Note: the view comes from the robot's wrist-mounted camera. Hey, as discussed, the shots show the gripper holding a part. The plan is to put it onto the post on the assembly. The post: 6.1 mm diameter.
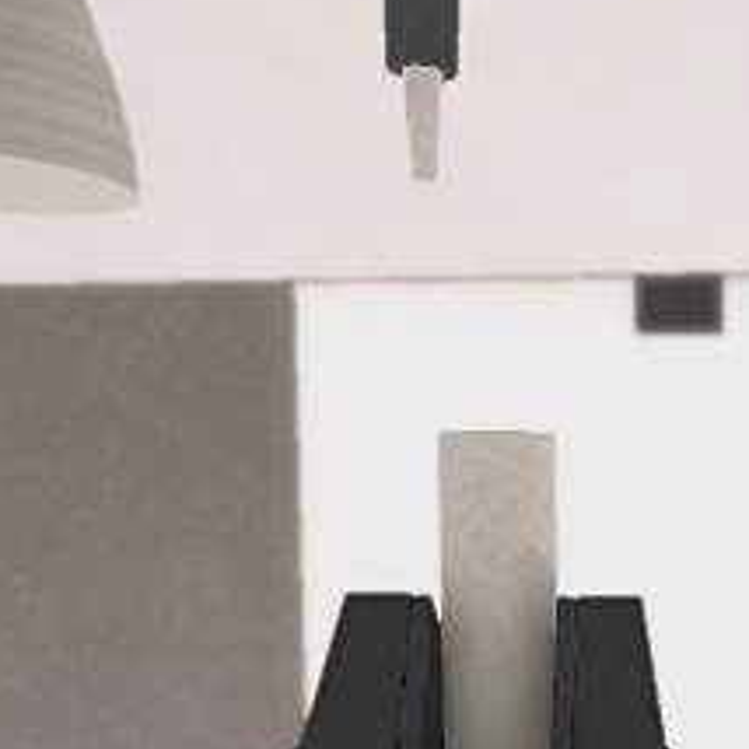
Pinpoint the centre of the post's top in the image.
(424, 181)
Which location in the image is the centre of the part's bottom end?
(496, 432)
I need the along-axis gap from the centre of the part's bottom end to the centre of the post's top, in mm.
19 mm
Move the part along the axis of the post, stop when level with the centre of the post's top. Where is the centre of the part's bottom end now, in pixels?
(494, 200)
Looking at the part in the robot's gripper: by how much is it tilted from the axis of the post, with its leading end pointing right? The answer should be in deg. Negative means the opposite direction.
0
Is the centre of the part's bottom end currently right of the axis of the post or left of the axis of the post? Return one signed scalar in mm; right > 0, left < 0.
6
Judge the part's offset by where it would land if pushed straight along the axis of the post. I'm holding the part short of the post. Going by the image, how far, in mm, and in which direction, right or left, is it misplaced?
6 mm, right
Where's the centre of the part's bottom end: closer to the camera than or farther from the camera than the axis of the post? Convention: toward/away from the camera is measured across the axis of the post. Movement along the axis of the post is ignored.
farther
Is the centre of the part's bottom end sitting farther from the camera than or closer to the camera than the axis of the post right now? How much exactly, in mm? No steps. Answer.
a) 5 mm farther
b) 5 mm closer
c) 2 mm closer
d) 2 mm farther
a
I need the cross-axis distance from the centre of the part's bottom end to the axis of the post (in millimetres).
8 mm
